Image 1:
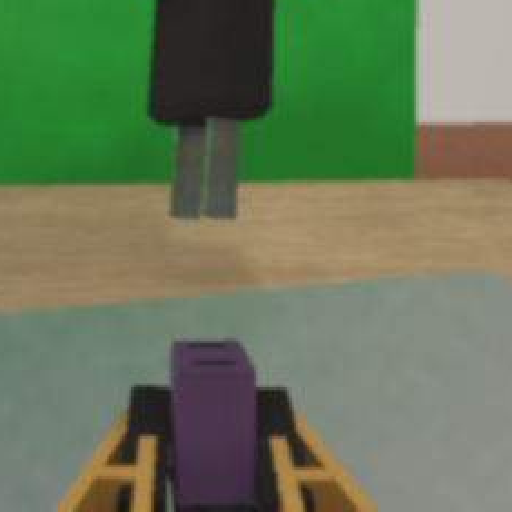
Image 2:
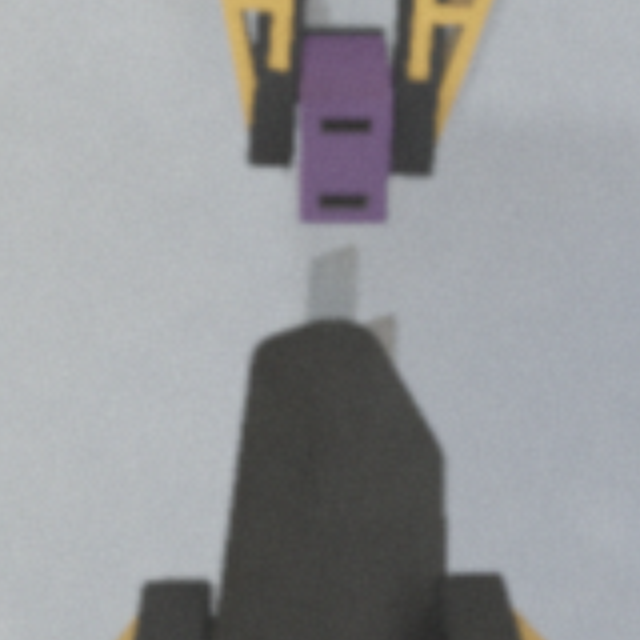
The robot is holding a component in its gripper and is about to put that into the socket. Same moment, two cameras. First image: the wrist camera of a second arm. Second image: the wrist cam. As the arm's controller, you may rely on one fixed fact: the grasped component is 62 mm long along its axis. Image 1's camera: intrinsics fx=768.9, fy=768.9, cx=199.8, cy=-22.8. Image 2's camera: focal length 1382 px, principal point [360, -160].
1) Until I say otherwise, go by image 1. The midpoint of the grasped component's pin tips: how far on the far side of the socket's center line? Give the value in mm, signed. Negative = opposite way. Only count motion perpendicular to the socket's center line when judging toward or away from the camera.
+4.2
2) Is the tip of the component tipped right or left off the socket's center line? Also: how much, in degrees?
Left, 2°
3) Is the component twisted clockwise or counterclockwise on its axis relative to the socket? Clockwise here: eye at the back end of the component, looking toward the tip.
Counterclockwise
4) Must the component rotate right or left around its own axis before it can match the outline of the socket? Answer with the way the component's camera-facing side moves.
Left
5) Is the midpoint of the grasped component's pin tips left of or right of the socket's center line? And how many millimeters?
Left, 1.7 mm
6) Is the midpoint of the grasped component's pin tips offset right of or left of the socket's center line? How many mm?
Left, 1.7 mm
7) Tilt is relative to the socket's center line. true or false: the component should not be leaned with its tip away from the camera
false
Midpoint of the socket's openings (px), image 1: [210, 353]
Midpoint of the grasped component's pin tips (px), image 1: [201, 219]
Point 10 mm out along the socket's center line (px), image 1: [210, 292]
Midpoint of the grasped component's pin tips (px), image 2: [355, 287]
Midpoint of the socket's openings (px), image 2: [344, 164]
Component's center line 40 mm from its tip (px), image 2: [341, 564]
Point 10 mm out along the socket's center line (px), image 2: [345, 204]
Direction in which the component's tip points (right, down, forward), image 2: [0.03, -0.43, 0.90]
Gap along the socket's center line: 22.3 mm
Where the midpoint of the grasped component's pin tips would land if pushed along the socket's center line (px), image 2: [352, 189]
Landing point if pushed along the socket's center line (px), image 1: [201, 347]
